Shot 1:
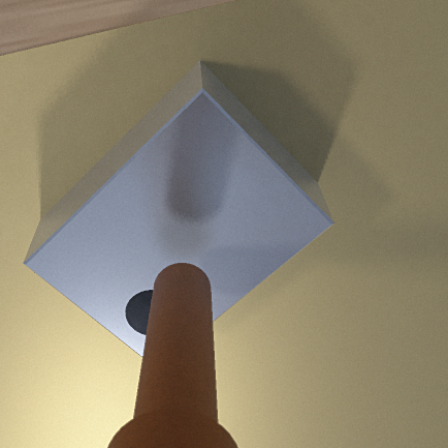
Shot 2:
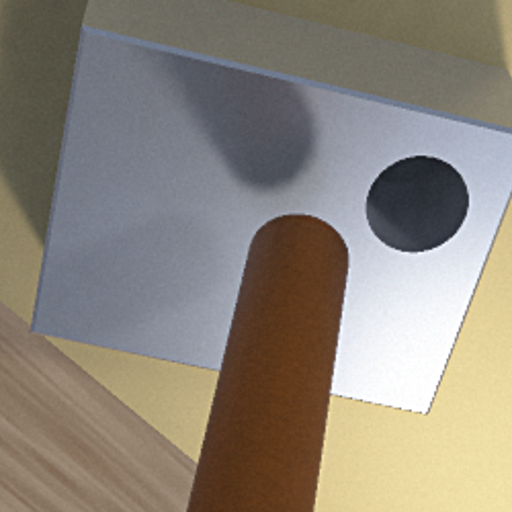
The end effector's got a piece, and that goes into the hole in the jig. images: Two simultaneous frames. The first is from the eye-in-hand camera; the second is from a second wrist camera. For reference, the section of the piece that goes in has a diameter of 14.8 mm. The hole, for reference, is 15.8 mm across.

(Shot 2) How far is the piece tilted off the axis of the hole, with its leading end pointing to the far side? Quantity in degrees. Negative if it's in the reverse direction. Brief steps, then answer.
Leading end at [298, 258]
50 mm back along its center line: [255, 484]
If it were straight, that would be at [314, 451]
The difference has a component of 26.3 px to the far side
At about 6.93 px/mm, that's 26.3 / 6.93 = 3.8 mm
Its tail end leans asin(3.8 / 50) = 4° that way, so its leading end points to the near side
Final answer: -4
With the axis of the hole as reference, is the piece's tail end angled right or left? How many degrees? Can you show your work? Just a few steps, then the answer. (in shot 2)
Leading end at [298, 258]
50 mm back along its center line: [255, 484]
If it were straight, that would be at [314, 451]
The difference has a component of 64.5 px left
At about 8.37 px/mm, that's 64.5 / 8.37 = 7.7 mm
Its tail end leans asin(7.7 / 50) = 9° that way, so its leading end points right
Final answer: left, 9°
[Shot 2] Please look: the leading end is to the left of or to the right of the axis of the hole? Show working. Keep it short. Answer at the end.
Leading end at [298, 258], hole at [417, 205]
Gap along the axis ≈ 14.6 mm
Pushed straight in, it lands at [295, 215]
Its miss has a component of 122.1 px left
Scale that way ≈ 6.57 px/mm
Offset = 122.1 / 6.57 = 18.6 mm
Final answer: left
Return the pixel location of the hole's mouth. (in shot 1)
[152, 313]
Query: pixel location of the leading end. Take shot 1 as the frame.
[182, 289]
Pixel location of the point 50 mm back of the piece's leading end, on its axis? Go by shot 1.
[177, 386]
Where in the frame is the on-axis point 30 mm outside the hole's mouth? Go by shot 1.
[148, 379]
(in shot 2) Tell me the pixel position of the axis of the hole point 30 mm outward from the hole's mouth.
[439, 298]
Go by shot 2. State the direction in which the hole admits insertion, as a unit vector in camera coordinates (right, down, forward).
[0.00, -0.62, 0.78]
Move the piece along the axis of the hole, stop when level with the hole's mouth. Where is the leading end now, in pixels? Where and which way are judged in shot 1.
[182, 262]
